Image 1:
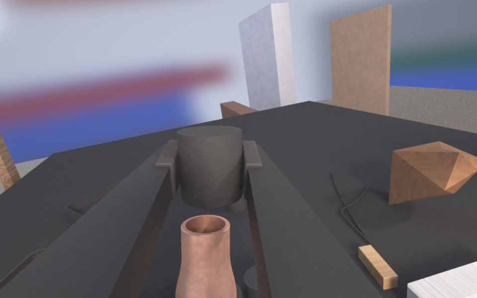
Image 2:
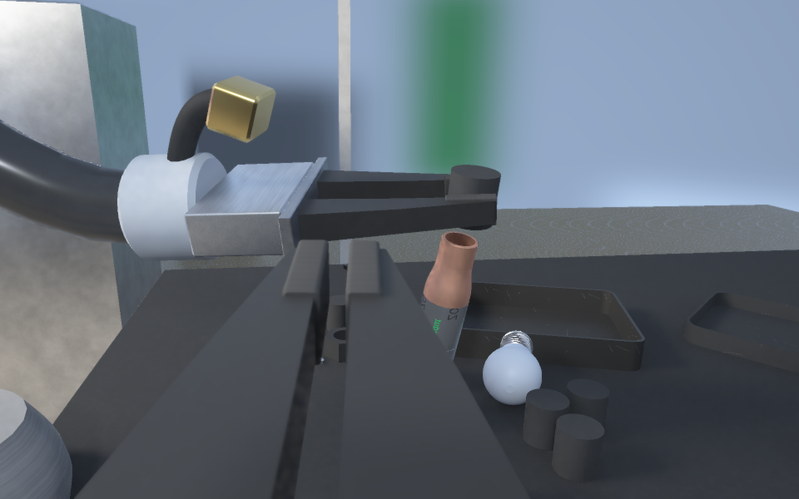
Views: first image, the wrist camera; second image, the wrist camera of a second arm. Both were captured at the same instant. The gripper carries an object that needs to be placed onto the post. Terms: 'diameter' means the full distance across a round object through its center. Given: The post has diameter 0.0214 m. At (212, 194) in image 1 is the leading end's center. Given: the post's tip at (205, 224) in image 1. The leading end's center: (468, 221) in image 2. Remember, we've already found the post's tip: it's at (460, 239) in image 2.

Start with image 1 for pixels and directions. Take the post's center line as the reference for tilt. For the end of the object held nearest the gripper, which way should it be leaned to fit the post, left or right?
right
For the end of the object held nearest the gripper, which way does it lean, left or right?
left
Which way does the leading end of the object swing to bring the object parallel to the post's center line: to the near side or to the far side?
near side
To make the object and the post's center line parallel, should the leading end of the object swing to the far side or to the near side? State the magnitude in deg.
near side, 5 degrees
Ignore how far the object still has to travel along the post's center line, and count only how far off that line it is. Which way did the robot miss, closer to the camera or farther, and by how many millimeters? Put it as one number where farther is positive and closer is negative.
+2 mm
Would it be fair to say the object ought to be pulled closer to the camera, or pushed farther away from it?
pulled
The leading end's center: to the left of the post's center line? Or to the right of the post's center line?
right
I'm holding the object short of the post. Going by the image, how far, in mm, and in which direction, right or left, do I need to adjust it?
3 mm, left
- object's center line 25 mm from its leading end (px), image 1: (210, 139)
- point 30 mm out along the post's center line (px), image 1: (205, 157)
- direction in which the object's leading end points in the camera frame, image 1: [0.01, 0.97, 0.24]
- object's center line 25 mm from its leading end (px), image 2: (475, 178)
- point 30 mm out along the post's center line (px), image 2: (472, 190)
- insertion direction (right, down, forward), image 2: [-0.17, 0.88, 0.44]
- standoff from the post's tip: 13 mm
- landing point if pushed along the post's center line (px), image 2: (463, 241)
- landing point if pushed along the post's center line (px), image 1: (212, 222)
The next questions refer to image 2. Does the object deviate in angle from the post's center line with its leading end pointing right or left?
right
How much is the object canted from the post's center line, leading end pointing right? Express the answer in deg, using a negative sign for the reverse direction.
5
